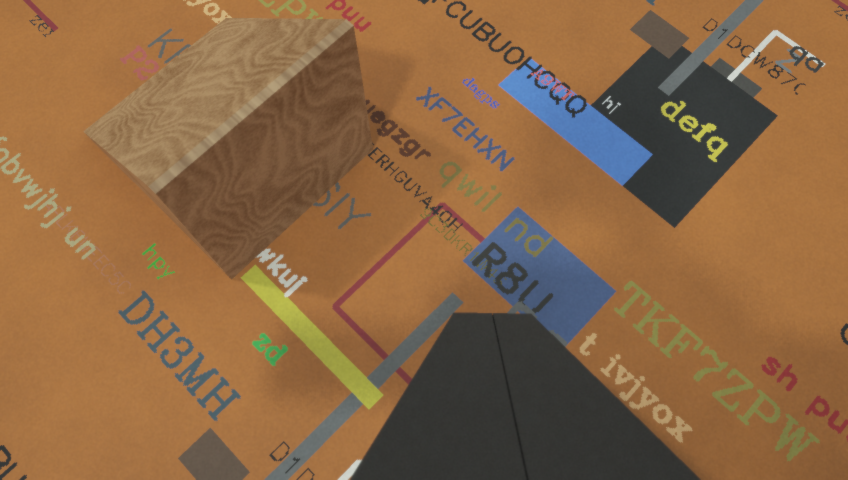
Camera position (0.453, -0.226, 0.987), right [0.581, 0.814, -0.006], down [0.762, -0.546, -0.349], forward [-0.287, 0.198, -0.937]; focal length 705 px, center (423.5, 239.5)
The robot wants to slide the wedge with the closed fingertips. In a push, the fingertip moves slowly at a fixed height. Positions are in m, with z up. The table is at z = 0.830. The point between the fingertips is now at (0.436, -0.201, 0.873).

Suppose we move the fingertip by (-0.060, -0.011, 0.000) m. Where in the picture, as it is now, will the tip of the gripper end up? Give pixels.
(247, 104)

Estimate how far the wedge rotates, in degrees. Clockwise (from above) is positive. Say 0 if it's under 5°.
0
